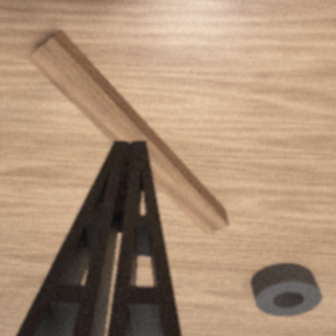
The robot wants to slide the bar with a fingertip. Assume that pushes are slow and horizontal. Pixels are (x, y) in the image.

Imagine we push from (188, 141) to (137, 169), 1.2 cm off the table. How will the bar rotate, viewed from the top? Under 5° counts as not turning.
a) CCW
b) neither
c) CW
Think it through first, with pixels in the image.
In the image, it goes mostly left.
The center of mass is at (144, 147).
The push's line passes below the center of mass.
Pushing left, below the center of mass, turns it clockwise.
Answer: c
